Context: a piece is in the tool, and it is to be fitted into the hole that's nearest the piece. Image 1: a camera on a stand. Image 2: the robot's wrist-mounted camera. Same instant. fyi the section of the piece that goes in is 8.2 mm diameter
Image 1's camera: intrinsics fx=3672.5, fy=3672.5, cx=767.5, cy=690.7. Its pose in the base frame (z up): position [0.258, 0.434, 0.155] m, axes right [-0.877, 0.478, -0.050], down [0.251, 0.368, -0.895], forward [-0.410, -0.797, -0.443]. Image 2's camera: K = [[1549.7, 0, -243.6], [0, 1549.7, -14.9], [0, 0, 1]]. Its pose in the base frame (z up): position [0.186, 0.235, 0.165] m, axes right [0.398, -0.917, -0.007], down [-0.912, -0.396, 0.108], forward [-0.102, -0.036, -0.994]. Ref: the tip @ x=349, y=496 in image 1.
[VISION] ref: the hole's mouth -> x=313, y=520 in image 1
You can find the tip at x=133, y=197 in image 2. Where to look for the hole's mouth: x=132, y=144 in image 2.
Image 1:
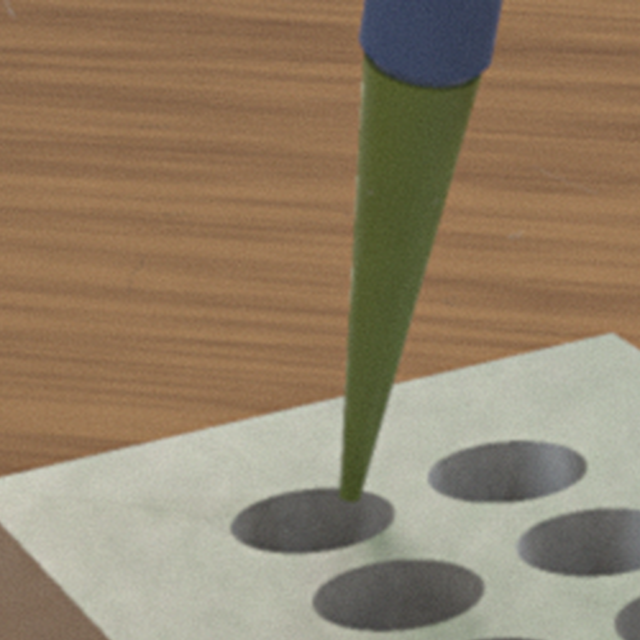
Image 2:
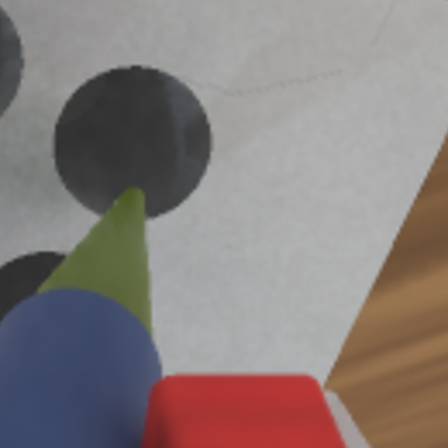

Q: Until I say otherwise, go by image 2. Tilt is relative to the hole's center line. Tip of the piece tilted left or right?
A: Right
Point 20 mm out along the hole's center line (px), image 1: x=283, y=260
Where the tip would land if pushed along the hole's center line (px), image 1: x=350, y=501

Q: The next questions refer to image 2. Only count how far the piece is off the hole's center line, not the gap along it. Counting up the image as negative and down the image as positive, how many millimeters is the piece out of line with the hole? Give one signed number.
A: +4 mm
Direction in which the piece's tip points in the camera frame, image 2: [0.31, -0.12, 0.94]
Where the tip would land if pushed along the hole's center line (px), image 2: x=132, y=196
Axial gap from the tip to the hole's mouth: 0 mm

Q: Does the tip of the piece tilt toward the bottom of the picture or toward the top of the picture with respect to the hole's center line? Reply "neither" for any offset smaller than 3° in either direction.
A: neither
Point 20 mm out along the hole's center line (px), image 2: x=206, y=211

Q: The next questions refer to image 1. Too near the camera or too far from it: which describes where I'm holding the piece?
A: Too far from it.
